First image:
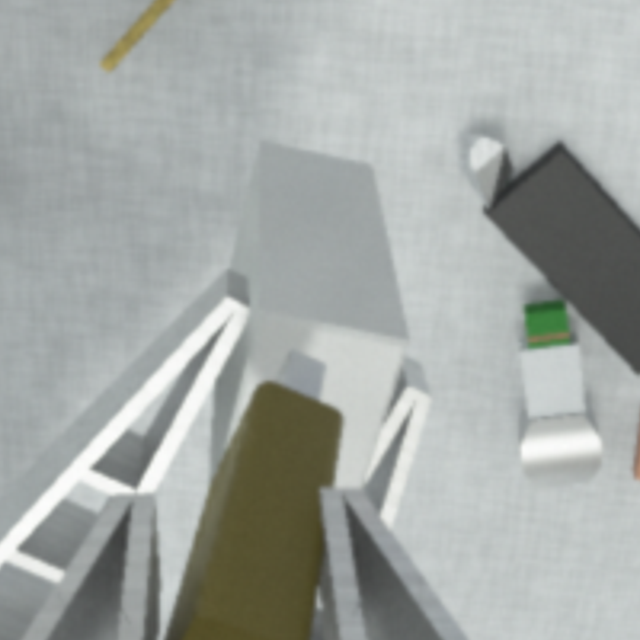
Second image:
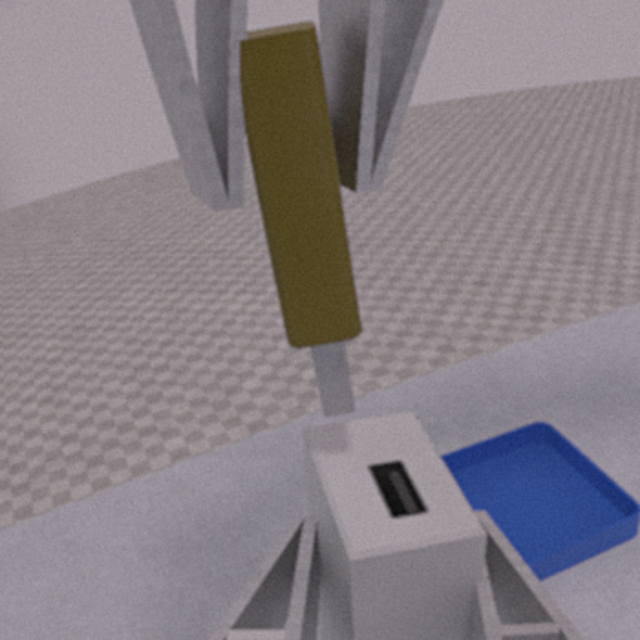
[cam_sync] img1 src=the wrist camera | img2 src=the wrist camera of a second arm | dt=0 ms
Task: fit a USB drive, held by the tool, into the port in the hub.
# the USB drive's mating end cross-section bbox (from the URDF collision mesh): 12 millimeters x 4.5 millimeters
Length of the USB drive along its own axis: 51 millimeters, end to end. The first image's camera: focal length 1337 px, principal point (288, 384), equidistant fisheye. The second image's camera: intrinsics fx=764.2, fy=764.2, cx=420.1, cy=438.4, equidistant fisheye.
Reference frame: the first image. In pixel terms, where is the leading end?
(288, 398)
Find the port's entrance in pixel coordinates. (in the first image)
(300, 465)
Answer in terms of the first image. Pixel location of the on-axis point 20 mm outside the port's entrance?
(305, 564)
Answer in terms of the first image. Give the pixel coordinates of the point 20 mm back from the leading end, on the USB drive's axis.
(266, 493)
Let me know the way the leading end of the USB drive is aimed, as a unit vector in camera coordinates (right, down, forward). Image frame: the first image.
[0.11, -0.47, 0.88]
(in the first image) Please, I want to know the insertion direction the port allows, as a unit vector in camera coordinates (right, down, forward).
[-0.02, -0.50, 0.87]
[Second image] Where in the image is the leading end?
(337, 393)
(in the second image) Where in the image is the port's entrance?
(396, 488)
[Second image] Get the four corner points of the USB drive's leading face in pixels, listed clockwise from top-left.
(320, 375), (349, 370), (356, 413), (324, 418)
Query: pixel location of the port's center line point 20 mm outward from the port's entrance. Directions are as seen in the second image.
(398, 357)
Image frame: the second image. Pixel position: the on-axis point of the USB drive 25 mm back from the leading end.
(307, 230)
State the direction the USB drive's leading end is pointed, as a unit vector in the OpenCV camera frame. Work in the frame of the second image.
[0.10, 0.81, 0.58]
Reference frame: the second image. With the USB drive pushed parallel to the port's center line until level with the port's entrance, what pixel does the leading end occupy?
(339, 440)
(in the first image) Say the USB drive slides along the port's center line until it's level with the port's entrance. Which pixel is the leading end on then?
(287, 362)
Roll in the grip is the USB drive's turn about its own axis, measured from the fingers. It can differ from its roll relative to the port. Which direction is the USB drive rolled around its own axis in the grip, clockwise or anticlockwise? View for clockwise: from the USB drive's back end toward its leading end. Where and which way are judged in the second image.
Clockwise
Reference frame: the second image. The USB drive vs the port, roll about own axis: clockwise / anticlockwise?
Clockwise
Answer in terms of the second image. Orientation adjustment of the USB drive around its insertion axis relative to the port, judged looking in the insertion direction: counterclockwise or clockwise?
counterclockwise
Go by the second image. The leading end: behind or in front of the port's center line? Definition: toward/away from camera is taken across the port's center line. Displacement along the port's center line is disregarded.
Behind
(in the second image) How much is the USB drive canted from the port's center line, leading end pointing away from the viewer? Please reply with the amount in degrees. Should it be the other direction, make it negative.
+2
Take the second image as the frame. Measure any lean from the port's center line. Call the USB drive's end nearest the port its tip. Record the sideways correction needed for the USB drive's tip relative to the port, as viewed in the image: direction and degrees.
Left, 7°
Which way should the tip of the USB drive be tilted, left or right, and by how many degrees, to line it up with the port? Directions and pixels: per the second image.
Left, 7 degrees
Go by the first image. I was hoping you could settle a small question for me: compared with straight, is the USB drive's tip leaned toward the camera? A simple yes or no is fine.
No
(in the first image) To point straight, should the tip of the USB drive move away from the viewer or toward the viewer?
toward
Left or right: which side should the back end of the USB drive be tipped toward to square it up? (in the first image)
Right
